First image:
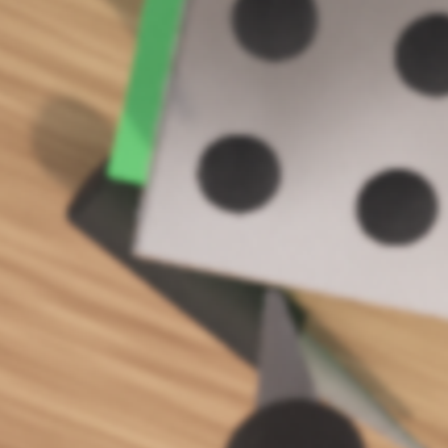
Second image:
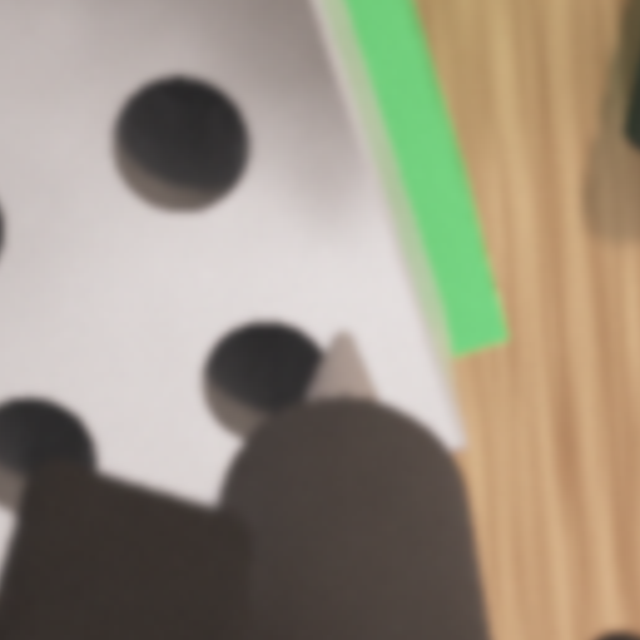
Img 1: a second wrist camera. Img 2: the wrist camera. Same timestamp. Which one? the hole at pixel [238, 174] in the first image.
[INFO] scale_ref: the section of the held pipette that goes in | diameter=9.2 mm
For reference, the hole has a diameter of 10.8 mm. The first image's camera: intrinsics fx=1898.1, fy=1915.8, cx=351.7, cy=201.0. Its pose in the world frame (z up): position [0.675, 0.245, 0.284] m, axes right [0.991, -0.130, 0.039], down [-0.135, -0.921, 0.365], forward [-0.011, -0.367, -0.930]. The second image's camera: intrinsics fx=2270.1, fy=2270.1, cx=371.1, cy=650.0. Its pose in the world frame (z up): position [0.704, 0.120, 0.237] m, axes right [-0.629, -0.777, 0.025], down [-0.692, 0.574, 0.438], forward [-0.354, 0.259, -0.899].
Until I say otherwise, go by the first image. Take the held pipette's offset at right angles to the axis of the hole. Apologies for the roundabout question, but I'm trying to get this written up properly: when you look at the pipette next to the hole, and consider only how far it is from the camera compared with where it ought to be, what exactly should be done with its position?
Move it closer to the camera

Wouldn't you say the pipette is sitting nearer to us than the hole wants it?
No

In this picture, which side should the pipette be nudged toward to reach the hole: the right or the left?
It should be nudged toward the left.

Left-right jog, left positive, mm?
5 mm

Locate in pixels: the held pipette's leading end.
[273, 296]

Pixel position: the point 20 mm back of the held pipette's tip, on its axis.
[283, 374]

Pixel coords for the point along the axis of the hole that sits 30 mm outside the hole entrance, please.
[234, 270]

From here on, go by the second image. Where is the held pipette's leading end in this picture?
[343, 342]

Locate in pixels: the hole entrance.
[267, 383]

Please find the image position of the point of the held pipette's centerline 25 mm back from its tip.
[343, 444]

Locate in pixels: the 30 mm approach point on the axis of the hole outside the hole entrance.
[260, 526]

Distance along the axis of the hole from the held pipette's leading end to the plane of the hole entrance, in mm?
16 mm

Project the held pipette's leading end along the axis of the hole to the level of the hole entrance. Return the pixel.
[340, 280]

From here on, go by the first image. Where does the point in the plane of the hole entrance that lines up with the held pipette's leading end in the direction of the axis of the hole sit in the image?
[273, 245]
